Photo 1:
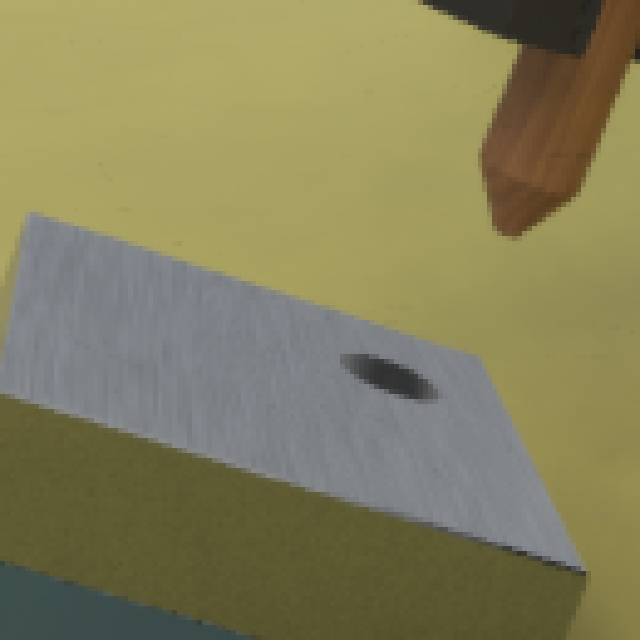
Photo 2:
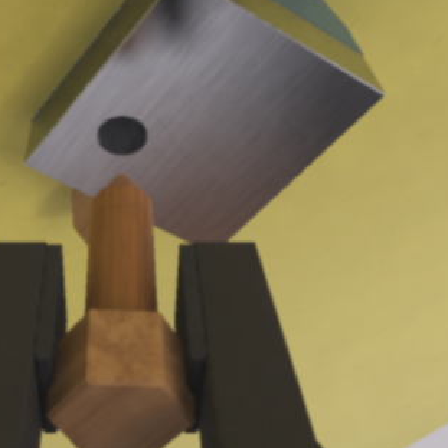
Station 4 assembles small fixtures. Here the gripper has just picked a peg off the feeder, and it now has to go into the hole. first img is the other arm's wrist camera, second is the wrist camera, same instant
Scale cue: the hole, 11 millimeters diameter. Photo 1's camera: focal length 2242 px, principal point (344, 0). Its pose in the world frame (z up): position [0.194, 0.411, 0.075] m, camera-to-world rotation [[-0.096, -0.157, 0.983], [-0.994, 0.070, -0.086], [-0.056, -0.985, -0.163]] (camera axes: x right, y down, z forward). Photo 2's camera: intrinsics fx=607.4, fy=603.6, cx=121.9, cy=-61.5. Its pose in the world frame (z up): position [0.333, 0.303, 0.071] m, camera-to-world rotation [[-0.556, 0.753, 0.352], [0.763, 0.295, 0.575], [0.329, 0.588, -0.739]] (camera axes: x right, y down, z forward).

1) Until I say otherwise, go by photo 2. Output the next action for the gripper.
Shift the peg 8 mm away from the camera. Then push it straight in.
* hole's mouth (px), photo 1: (389, 376)
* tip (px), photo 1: (505, 233)
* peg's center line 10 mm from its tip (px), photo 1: (542, 139)
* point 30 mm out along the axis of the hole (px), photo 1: (493, 101)
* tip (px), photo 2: (121, 179)
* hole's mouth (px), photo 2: (122, 136)
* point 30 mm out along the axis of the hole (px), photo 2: (122, 263)
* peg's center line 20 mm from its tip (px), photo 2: (121, 282)
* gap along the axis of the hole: 19 mm
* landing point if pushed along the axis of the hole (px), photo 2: (121, 108)
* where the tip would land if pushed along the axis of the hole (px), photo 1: (438, 410)
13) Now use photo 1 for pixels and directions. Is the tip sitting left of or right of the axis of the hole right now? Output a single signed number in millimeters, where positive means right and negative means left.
+6
